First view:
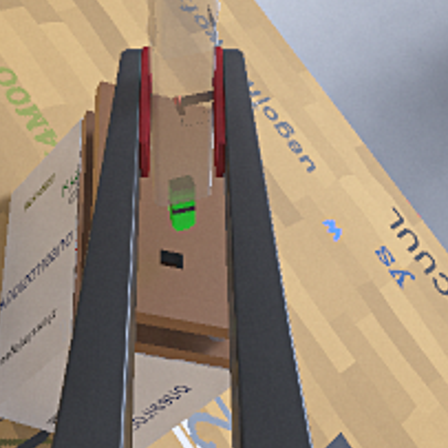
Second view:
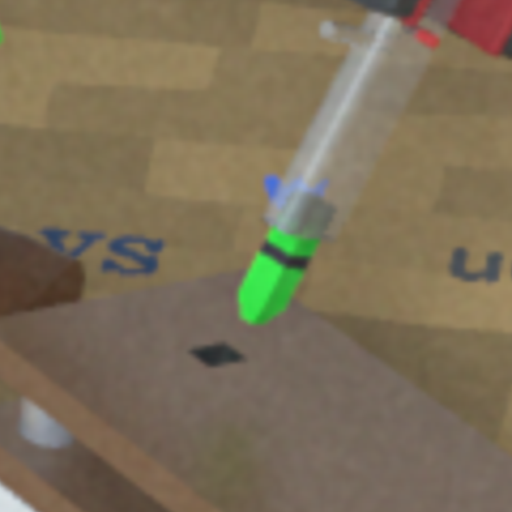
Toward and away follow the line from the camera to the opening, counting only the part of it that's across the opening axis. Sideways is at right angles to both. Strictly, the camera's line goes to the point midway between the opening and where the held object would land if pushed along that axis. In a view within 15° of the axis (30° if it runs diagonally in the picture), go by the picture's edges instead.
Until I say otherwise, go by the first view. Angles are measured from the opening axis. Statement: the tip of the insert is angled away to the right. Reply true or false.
true

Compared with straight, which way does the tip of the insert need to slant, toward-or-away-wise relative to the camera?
Toward the camera

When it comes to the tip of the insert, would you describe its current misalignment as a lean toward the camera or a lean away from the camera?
Away

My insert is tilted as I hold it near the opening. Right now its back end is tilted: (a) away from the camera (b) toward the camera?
b

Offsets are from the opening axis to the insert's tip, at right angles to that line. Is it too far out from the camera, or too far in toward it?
Too far out from the camera, 3.0 mm.

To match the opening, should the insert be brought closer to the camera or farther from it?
Closer
